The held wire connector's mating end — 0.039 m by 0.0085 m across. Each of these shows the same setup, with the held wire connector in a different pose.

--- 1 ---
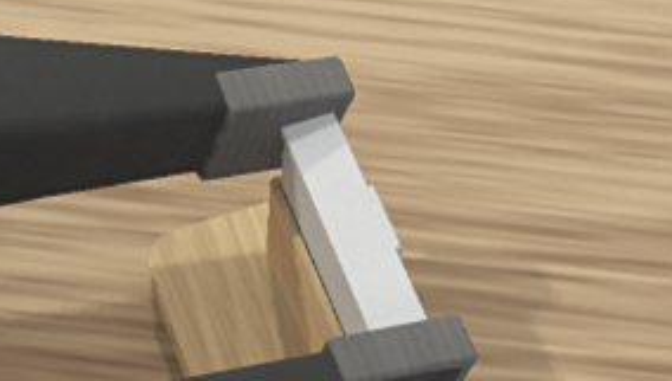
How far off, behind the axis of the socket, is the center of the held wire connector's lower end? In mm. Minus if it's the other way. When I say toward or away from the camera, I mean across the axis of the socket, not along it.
0.0

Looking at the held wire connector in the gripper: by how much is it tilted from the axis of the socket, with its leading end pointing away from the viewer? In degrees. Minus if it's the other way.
0.0

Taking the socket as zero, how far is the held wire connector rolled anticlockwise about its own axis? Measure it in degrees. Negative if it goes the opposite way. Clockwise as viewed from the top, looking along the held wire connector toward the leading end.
0.0
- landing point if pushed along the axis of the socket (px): (347, 276)
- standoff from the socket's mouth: 0.1 mm

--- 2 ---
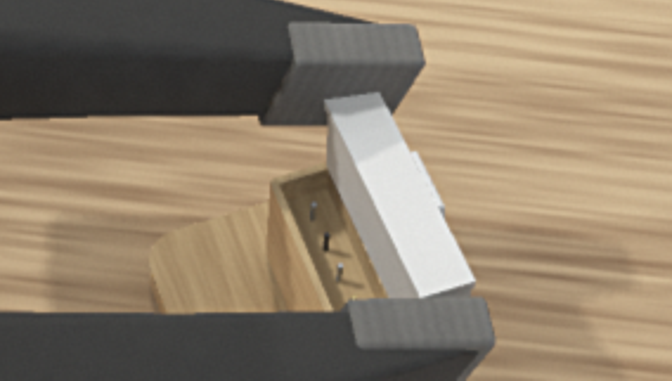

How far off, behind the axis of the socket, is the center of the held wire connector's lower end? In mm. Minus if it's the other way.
+4.5

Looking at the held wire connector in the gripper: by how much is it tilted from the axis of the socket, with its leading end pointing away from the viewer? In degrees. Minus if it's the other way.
-6.8

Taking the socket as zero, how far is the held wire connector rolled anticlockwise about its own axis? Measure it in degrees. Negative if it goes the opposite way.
-0.6
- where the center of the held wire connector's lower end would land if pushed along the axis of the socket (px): (393, 259)
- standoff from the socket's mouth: 2.7 mm

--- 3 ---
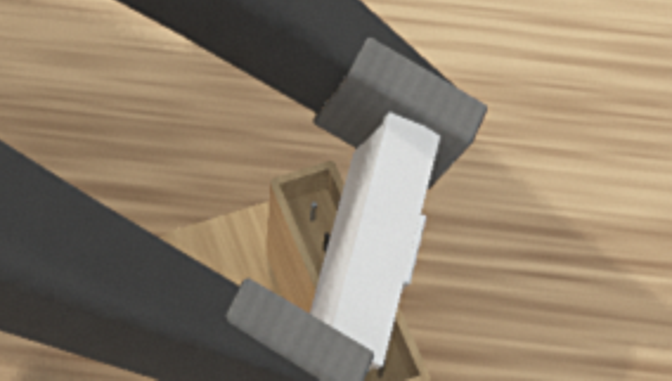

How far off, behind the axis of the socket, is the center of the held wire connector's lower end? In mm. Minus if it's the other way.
-0.1

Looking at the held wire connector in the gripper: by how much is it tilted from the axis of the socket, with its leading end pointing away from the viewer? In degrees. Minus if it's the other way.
+6.9

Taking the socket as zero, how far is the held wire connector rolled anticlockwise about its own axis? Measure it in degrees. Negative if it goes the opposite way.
-34.7
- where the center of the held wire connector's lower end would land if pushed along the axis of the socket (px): (347, 277)
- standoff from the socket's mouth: 3.1 mm

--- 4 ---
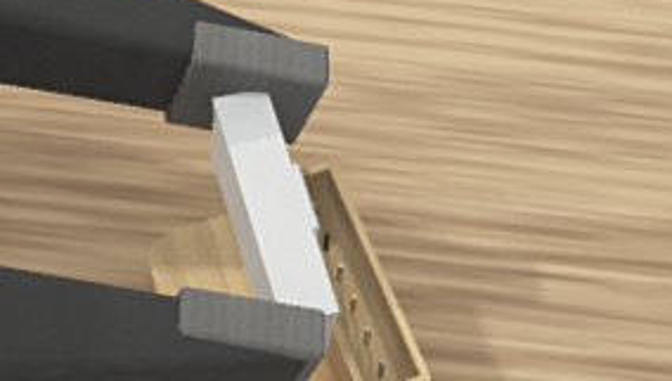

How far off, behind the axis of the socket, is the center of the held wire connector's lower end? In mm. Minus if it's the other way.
+1.4

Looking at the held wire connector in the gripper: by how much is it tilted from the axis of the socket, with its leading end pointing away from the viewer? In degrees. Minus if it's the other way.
+0.6

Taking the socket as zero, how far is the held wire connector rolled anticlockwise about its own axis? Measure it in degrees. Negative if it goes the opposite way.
-4.5
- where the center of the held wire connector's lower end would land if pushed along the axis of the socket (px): (266, 260)
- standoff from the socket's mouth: 2.7 mm

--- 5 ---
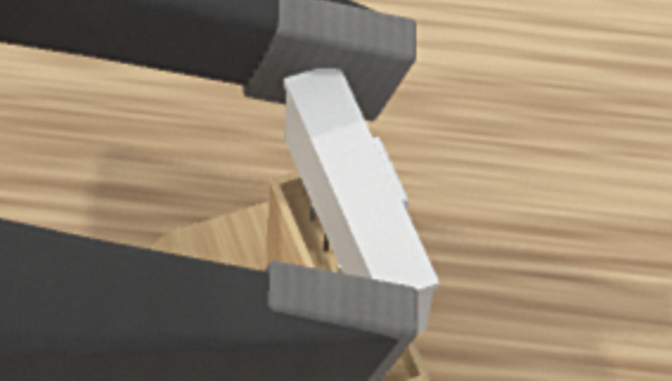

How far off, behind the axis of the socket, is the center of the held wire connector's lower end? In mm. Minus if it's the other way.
+0.1

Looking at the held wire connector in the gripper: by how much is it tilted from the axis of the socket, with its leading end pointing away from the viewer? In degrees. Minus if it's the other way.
-0.1

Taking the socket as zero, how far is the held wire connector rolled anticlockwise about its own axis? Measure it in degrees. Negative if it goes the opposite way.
0.0
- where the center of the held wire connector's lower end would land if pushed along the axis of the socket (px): (347, 276)
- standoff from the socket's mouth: 15.1 mm

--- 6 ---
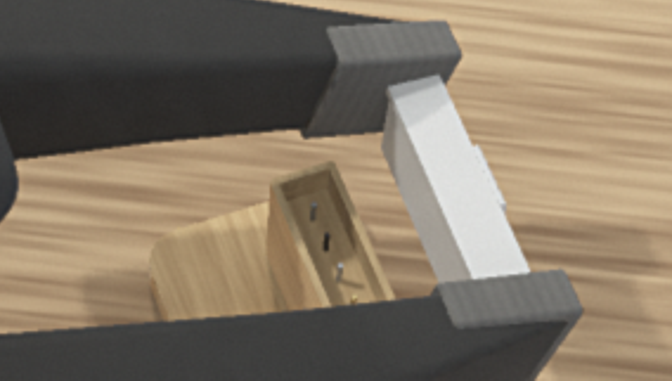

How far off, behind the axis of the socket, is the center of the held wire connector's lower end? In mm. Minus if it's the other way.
+8.8

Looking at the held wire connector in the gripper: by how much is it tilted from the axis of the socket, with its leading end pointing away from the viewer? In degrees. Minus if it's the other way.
-3.5

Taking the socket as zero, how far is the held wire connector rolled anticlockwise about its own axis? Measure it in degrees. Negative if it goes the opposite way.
-2.0
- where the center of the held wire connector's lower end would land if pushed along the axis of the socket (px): (445, 245)
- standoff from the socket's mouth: 2.0 mm
